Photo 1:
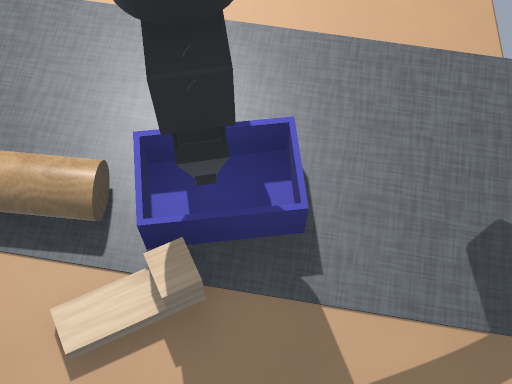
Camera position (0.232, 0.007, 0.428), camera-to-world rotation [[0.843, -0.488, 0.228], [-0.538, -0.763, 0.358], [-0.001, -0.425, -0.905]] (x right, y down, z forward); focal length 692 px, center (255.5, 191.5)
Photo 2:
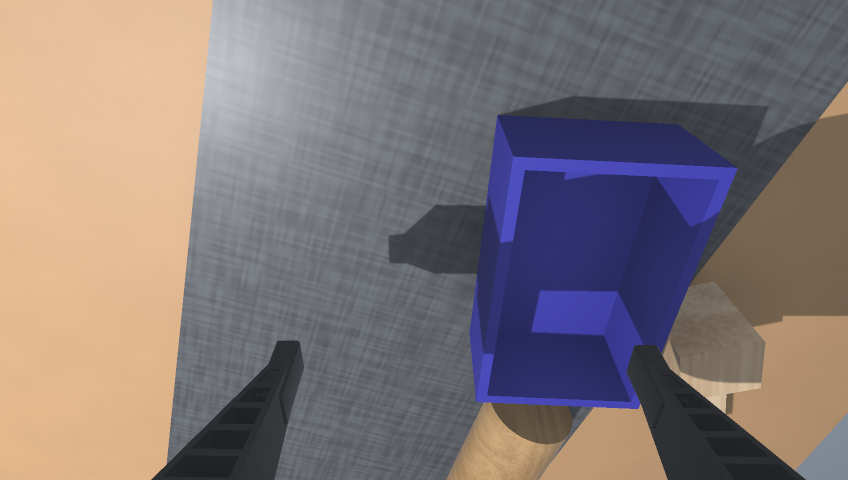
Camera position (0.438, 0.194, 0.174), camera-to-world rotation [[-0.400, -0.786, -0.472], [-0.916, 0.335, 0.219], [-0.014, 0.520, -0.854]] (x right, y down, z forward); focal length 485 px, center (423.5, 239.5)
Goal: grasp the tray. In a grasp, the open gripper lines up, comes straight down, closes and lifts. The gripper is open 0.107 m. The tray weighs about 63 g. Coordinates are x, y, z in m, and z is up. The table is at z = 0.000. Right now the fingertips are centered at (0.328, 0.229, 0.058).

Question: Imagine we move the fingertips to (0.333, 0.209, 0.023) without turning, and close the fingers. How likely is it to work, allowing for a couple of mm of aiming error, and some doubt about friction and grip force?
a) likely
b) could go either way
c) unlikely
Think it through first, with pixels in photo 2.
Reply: Open fingertips: (362, 261) and (648, 265)
Their height above the table: 0.023 m
Way in: a finger hits the tray at (679, 306).
Answer: c
